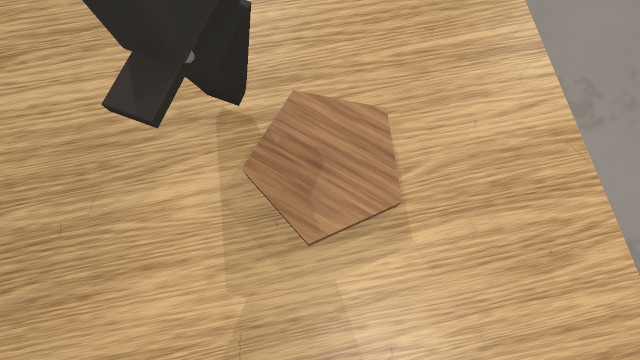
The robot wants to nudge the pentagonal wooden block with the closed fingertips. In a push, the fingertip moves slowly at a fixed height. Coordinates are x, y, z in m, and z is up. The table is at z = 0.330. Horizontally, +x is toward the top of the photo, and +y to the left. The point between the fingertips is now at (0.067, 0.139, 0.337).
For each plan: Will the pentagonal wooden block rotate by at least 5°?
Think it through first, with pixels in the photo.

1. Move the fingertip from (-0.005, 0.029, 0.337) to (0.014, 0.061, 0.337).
Center of mass: (326, 164)
Path: (442, 228) to (375, 191)
The line of the push goes through the center of mass.
That leaves almost no lever to turn it.
Answer: No
